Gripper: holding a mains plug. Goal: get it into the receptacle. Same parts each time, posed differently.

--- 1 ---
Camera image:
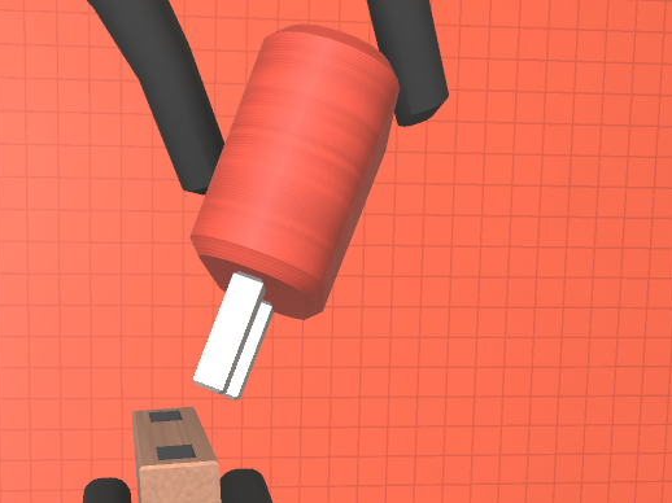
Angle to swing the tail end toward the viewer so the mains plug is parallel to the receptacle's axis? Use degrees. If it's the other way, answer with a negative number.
11

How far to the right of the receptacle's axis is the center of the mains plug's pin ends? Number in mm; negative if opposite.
7.0

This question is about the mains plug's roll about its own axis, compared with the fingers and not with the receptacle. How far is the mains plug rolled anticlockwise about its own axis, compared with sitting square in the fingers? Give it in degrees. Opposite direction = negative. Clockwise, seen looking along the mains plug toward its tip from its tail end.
9

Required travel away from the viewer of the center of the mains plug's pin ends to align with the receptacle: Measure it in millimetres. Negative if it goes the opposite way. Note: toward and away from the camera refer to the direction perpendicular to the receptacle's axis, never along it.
-5.9
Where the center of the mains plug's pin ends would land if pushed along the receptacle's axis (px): (219, 420)
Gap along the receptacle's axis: 4.0 mm

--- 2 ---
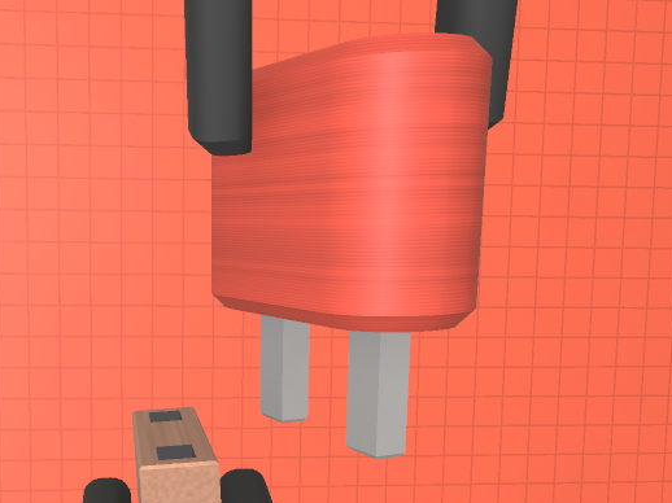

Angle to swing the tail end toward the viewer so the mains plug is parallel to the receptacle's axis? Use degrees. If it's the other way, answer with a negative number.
0

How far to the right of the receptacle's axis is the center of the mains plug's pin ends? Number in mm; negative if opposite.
20.5

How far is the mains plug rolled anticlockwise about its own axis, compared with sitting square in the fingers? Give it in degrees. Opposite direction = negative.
19

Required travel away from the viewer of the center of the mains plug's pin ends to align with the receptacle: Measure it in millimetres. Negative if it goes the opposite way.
6.7
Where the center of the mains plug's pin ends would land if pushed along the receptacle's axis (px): (325, 437)
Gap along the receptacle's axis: 0.4 mm

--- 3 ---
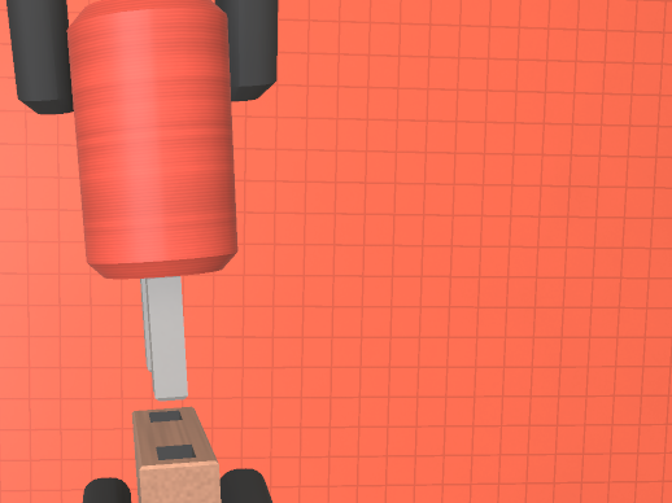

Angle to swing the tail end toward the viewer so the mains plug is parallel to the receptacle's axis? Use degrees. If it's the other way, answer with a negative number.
0

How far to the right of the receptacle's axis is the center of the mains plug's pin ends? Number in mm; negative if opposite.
-0.2

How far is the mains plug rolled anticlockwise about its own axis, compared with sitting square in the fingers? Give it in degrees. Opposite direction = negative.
0

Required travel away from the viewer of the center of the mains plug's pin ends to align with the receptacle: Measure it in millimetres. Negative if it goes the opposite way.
-0.3
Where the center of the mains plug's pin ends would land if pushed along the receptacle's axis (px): (168, 432)
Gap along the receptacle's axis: 7.1 mm

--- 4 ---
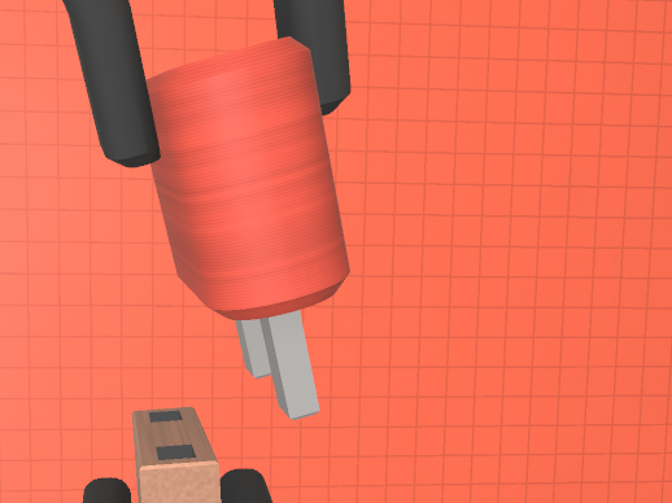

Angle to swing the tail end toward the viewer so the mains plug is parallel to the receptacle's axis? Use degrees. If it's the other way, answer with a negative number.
-6

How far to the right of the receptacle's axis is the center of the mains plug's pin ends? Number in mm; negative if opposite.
15.6

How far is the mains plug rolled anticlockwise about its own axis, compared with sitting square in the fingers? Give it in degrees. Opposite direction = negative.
0

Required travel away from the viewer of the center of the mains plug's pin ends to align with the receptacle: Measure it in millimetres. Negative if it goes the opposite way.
-6.9
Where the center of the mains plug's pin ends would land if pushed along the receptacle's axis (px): (280, 416)
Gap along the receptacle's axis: 3.7 mm

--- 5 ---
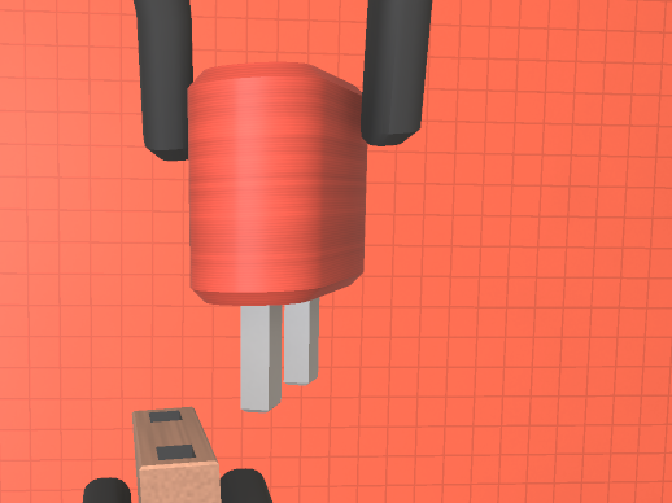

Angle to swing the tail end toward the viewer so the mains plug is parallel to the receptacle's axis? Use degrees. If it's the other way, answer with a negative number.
0

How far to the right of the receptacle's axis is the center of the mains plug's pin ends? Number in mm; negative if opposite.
16.4

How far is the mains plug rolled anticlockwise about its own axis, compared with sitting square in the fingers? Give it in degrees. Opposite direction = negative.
-25

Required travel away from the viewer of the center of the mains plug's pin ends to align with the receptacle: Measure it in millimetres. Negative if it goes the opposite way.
-16.1
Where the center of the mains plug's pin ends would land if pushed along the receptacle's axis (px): (282, 403)
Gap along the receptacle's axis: 1.3 mm

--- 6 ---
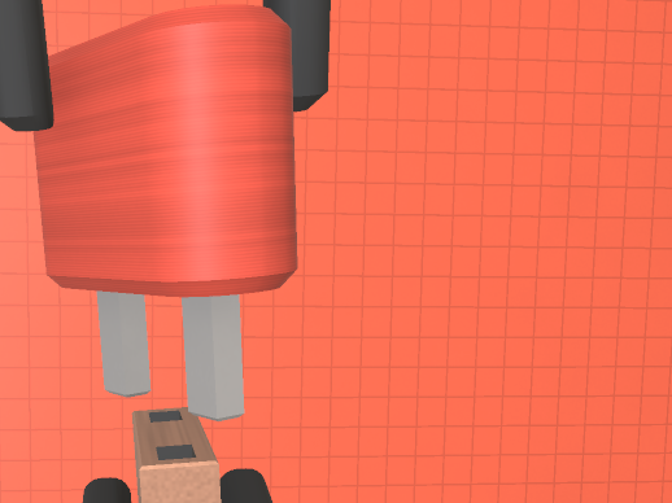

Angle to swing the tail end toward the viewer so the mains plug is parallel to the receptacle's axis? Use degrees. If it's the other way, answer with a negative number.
0

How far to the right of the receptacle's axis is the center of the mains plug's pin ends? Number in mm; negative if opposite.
0.1

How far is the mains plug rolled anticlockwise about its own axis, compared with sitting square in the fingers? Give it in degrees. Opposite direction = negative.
29

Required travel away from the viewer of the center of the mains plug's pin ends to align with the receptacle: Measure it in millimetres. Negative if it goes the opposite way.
4.6
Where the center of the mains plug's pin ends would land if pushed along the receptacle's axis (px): (170, 440)
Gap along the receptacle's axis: 5.0 mm
